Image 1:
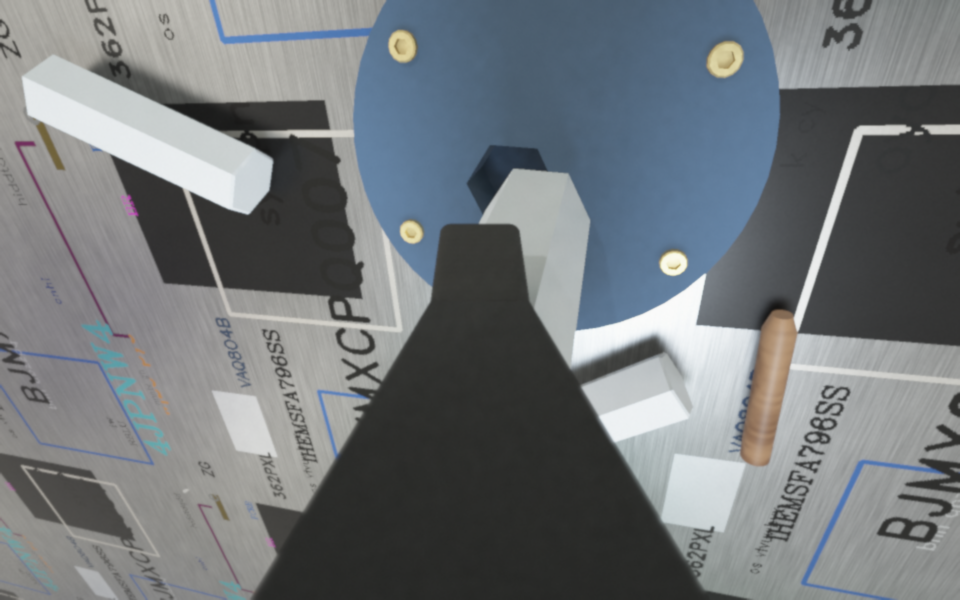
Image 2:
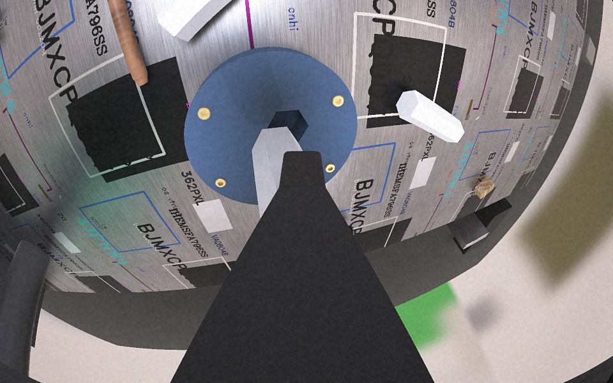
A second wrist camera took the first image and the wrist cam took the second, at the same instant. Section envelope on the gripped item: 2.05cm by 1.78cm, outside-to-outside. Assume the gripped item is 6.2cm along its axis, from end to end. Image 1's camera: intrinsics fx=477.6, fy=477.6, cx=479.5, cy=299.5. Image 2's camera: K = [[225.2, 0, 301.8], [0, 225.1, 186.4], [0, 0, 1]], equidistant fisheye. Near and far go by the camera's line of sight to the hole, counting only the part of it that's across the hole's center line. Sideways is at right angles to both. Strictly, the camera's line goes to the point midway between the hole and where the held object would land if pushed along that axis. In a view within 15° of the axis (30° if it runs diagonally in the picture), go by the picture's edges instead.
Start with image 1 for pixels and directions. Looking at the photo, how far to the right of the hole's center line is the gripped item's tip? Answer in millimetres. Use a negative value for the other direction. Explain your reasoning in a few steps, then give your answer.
Tip at (537, 213), hole at (511, 187)
Gap along the axis ≈ 15.7 mm
Pushed straight in, it lands at (546, 190)
Its miss has a component of 33.0 px to the right
Scale that way ≈ 4.4 px/mm
Offset = 33.0 / 4.4 = 7.5 mm
So: +7.5
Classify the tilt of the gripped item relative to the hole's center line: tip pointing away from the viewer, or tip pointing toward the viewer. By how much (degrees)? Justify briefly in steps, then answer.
Tip at (537, 213)
10 mm back along its center line: (529, 237)
If it were straight, that would be at (530, 231)
The difference has a component of 5.3 px away from the viewer
At about 5.17 px/mm, that's 5.3 / 5.17 = 1.0 mm
Its rear end leans asin(1.0 / 10) = 6° that way, so its tip points toward the viewer
So: toward, 6 degrees
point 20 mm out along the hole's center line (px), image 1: (492, 217)
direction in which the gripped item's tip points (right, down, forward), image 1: [0.24, -0.57, 0.78]
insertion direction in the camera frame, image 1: [0.23, -0.48, 0.84]
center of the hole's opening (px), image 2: (287, 127)
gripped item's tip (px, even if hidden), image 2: (275, 146)
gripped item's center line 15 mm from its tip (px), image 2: (281, 163)
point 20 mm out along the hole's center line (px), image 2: (296, 149)
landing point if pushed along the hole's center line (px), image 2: (271, 129)
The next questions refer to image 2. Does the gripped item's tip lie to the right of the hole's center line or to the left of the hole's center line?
left
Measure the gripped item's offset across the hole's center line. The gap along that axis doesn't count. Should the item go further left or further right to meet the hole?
right
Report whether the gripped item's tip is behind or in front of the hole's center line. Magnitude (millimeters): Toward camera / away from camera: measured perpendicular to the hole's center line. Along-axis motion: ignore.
in front, 1.9 mm
